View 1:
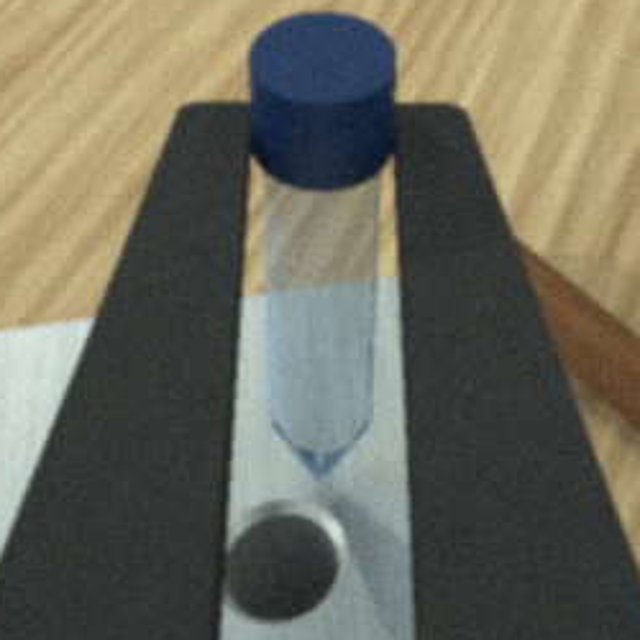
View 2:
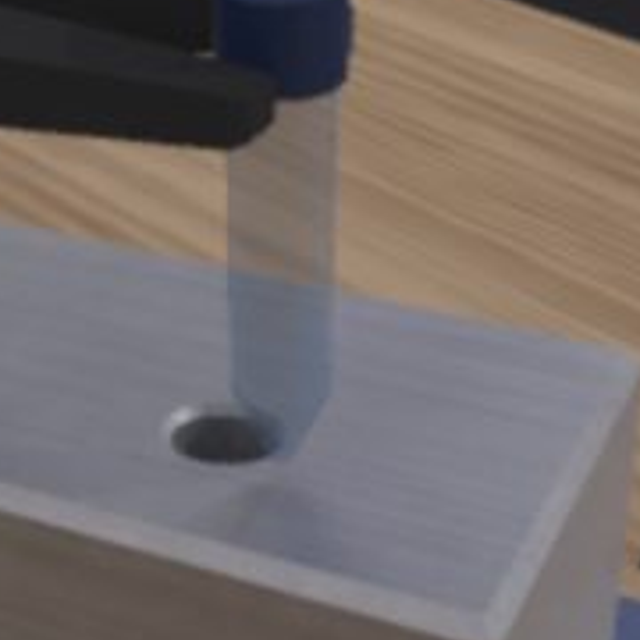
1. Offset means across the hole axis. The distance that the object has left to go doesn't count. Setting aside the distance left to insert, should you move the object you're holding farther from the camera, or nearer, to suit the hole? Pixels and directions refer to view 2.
Farther
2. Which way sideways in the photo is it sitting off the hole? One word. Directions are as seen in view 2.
right
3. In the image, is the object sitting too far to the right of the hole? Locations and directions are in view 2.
Yes
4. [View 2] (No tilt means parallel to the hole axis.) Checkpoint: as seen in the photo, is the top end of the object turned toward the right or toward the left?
left
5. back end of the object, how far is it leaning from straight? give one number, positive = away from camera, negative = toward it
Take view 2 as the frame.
-7°
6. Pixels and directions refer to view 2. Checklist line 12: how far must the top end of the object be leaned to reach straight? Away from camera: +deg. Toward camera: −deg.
7°
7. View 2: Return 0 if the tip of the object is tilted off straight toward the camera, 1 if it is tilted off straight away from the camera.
1
